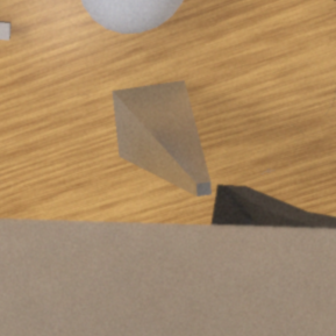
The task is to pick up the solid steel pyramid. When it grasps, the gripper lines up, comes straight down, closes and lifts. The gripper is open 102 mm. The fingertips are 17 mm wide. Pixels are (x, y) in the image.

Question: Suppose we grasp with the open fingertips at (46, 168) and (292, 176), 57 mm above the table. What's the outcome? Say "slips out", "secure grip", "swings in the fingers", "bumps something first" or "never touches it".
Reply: secure grip
